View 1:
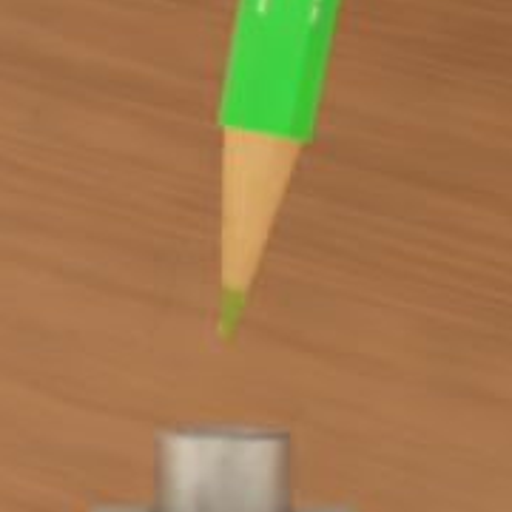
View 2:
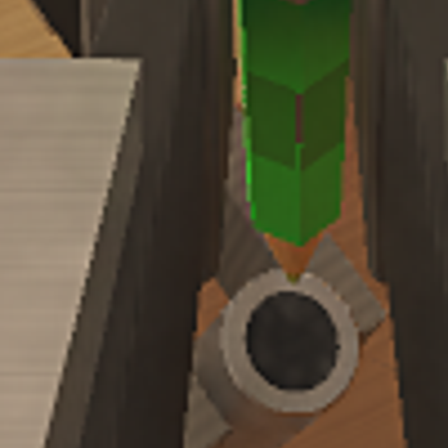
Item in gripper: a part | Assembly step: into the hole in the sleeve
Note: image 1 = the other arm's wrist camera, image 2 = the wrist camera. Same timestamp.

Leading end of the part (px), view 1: (225, 335)
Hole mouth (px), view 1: (222, 431)
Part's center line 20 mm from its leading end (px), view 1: (258, 160)
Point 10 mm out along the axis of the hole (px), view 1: (222, 347)
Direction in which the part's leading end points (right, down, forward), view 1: [-0.18, 0.95, 0.27]
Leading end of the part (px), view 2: (293, 280)
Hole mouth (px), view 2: (292, 341)
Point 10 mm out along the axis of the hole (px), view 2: (316, 317)
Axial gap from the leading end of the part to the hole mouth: 11.4 mm
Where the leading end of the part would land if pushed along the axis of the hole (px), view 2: (267, 308)
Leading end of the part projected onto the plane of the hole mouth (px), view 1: (225, 434)
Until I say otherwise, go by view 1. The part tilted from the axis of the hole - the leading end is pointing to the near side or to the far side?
Far side
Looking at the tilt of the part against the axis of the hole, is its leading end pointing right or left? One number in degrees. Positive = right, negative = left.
-10
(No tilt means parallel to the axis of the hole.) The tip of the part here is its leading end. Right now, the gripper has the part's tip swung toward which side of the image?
Left
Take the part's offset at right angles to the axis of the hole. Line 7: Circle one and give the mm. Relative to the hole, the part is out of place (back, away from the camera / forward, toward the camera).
Forward, toward the camera, 4.5 mm
